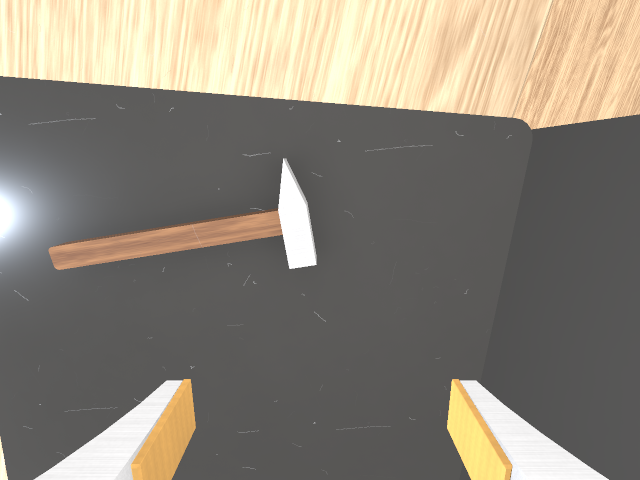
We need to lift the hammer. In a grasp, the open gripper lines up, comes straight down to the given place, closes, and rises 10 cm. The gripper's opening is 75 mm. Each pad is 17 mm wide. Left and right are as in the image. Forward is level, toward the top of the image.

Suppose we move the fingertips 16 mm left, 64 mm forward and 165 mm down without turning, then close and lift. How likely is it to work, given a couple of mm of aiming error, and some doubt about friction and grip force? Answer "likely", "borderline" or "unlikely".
likely
